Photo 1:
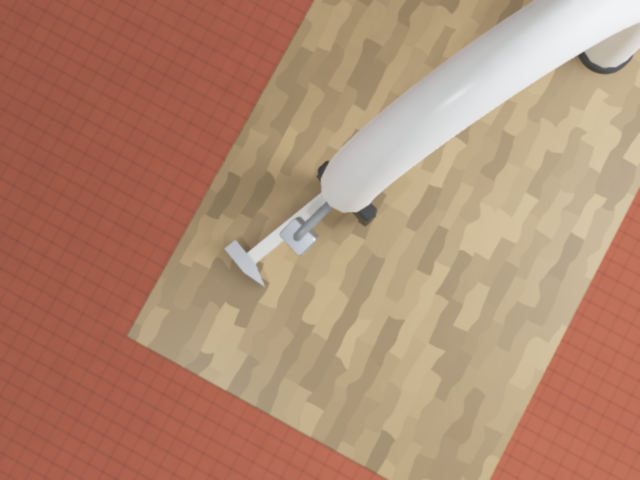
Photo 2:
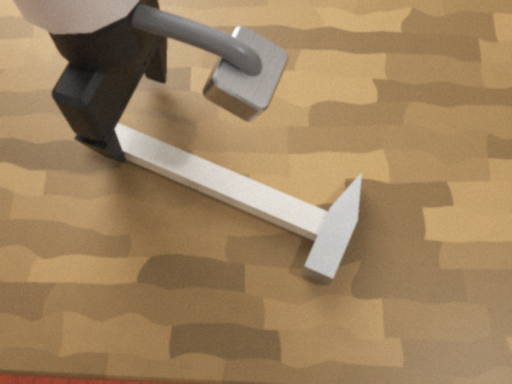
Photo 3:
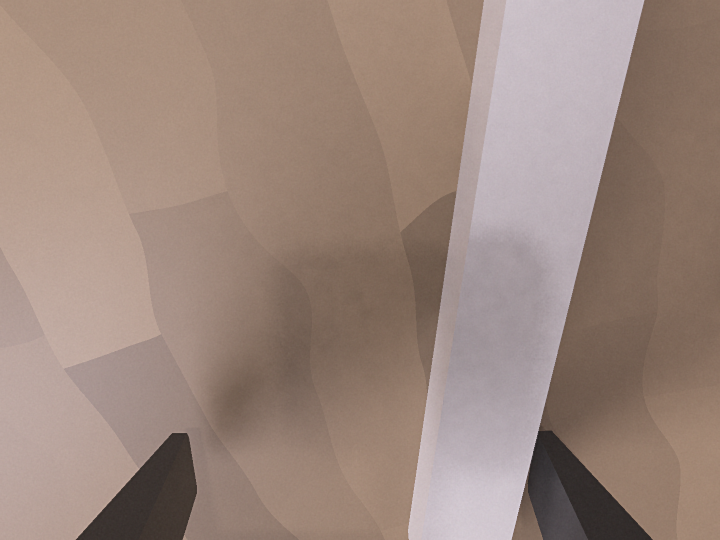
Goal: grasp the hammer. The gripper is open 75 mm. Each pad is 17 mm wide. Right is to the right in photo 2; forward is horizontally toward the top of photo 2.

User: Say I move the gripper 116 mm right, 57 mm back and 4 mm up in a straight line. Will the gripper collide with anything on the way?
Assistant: No.
